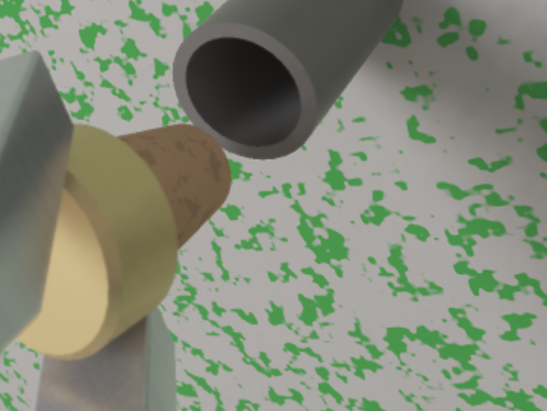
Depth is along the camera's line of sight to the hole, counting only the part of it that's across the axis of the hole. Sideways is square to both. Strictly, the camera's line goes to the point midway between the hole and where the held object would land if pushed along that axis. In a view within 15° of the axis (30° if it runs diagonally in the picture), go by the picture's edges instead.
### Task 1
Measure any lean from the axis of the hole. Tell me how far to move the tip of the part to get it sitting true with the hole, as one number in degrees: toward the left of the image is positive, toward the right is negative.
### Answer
12°

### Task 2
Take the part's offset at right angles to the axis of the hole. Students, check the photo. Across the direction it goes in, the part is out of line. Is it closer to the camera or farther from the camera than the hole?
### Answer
Farther

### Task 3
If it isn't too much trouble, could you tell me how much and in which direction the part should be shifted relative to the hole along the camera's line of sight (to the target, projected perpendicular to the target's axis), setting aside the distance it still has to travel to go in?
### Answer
5.9 mm toward the camera

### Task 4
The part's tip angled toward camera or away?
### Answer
away

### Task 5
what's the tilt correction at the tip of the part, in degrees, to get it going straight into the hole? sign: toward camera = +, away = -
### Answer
+11°
